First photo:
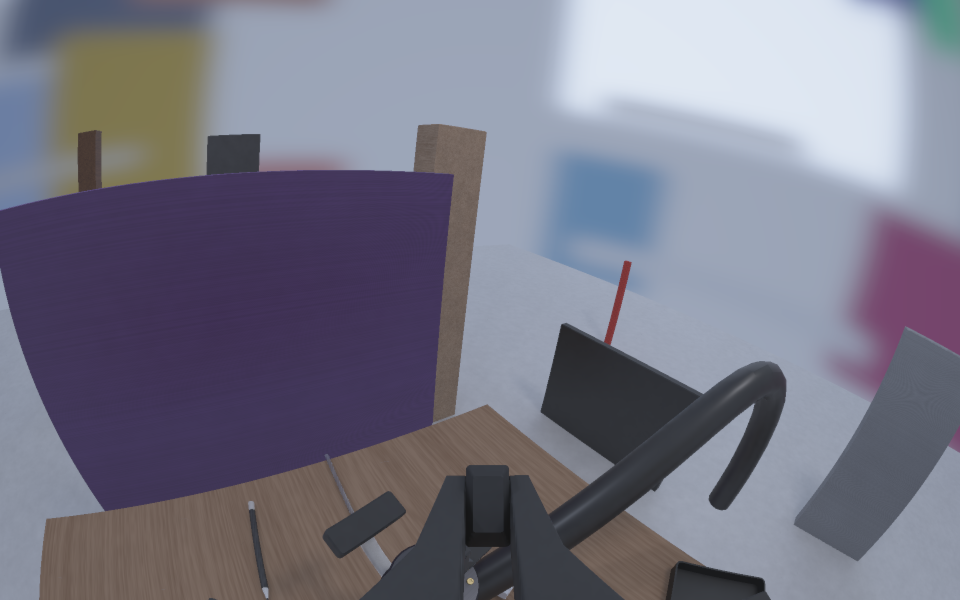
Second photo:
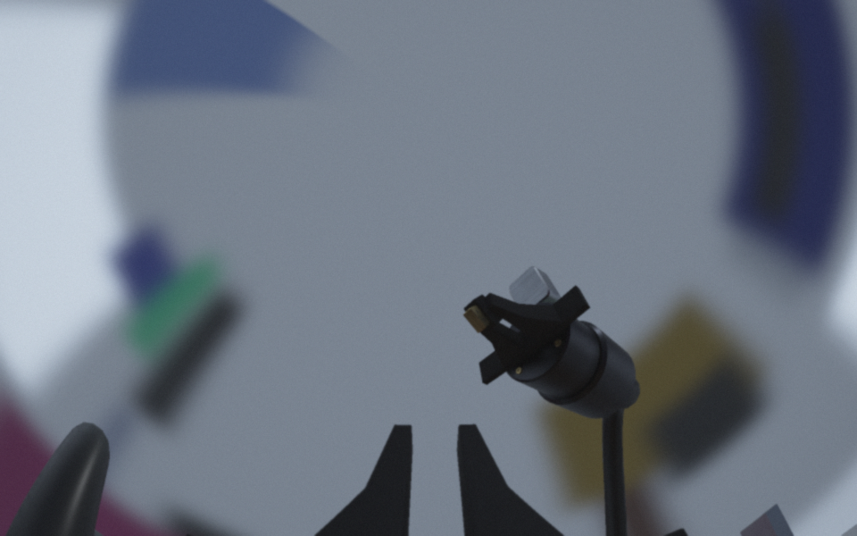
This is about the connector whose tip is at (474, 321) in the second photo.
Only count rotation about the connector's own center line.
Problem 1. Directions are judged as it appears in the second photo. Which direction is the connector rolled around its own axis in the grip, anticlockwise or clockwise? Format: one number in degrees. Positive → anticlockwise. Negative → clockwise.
0
